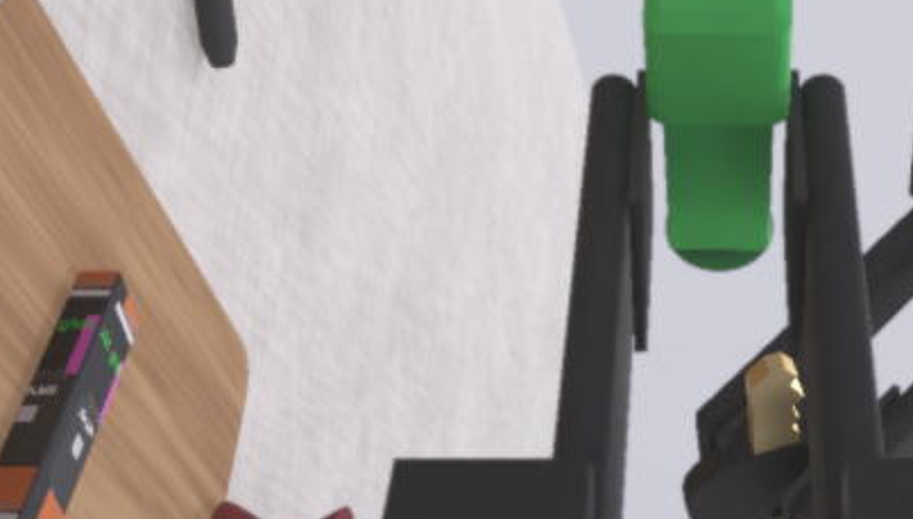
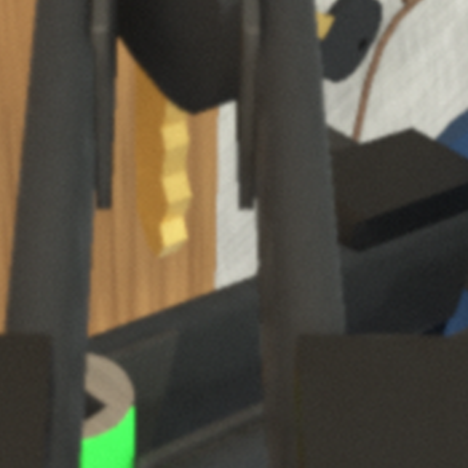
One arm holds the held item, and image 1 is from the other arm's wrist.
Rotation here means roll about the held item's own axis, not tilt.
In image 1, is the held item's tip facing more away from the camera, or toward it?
toward
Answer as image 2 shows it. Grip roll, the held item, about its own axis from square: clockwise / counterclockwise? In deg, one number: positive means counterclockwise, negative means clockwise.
28.5
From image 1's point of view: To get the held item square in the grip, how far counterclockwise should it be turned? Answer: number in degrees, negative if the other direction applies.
28.5
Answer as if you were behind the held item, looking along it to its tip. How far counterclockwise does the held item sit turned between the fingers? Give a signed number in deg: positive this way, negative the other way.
28.5
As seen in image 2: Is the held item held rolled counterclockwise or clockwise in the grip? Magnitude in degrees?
counterclockwise, 28.5°
